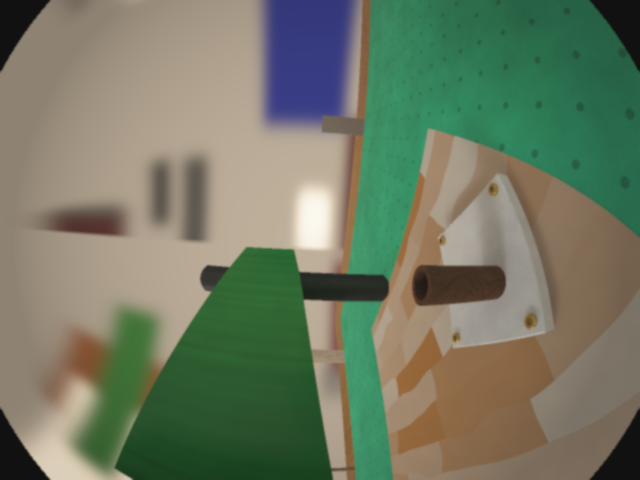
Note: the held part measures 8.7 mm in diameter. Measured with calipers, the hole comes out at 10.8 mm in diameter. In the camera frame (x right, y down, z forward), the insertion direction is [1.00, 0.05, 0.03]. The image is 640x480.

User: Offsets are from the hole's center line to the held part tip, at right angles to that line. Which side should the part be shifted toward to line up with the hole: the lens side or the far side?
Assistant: the far side
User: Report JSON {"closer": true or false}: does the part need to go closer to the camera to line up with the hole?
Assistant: {"closer": false}
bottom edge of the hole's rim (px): (420, 300)
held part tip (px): (386, 288)
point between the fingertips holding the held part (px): (273, 271)
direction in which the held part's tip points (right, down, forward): [1.00, 0.05, 0.03]
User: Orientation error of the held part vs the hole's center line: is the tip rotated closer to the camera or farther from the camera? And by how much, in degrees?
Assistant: 0 degrees
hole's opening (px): (420, 285)
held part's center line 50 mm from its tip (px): (230, 280)
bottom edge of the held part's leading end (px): (385, 297)
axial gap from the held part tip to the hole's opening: 14.7 mm
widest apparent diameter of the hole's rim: 30 px
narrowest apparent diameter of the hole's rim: 14 px
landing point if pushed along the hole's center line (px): (425, 287)
